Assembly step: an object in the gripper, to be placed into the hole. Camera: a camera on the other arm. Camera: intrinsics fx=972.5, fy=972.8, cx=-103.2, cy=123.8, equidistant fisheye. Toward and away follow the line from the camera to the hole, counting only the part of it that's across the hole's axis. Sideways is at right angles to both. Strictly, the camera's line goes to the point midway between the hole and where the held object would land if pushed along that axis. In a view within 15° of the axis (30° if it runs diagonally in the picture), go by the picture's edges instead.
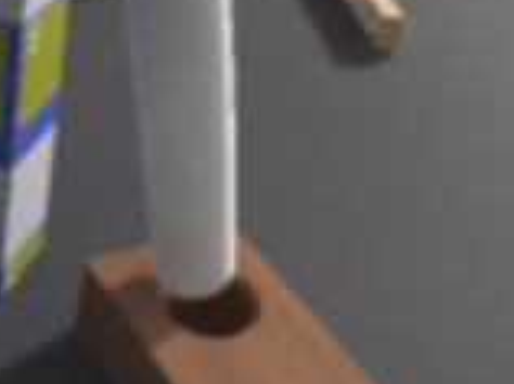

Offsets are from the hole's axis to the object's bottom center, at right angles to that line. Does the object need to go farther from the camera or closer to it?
Closer to the camera, by 3.8 mm.
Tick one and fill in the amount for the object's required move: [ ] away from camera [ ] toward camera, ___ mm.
Toward camera, 3.8 mm
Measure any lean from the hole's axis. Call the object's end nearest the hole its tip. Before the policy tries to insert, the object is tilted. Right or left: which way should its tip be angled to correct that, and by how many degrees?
Left, 10 degrees
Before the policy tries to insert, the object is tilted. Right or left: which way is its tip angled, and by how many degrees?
Right, 10 degrees
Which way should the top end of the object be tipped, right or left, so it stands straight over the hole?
It should be tipped right.
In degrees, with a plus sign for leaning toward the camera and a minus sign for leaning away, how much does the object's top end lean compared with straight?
+13°
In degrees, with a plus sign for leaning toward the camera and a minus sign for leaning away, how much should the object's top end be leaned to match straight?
-13°
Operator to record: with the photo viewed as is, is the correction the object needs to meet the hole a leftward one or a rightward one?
Rightward
